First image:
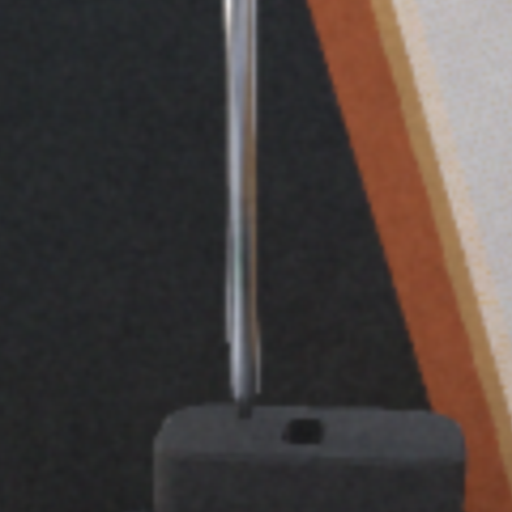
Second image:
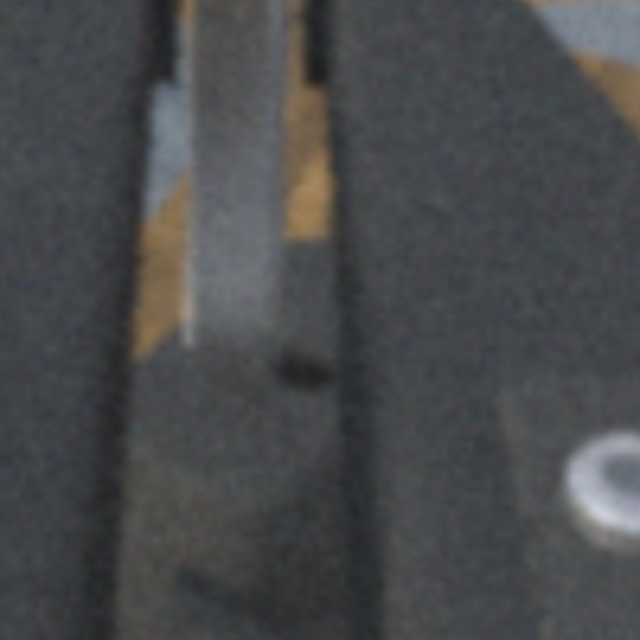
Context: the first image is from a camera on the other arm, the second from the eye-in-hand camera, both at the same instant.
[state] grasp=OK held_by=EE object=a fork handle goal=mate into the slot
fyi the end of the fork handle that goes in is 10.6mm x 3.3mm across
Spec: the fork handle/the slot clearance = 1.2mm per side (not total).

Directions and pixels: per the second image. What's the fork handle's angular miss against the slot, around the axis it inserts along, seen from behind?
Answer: 9 degrees counterclockwise

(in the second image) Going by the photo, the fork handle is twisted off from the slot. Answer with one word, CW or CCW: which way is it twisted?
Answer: CCW

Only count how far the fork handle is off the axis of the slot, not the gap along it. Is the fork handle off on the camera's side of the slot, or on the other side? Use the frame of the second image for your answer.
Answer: the camera's side

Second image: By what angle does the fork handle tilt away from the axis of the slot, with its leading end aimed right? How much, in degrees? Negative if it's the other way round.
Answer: 0

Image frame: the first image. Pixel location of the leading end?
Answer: (243, 412)

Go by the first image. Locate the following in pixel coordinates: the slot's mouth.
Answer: (304, 431)

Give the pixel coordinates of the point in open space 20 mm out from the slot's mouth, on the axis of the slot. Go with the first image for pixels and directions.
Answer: (307, 285)

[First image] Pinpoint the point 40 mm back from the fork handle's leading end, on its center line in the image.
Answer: (240, 105)

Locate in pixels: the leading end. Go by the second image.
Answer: (235, 384)

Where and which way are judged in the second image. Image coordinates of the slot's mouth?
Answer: (284, 360)

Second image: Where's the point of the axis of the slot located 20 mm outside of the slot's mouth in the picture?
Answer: (289, 210)

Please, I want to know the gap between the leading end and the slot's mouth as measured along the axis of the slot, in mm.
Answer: 2 mm

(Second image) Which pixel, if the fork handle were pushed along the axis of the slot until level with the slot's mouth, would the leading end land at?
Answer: (234, 401)

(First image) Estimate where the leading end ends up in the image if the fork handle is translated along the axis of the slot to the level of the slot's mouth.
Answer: (243, 428)
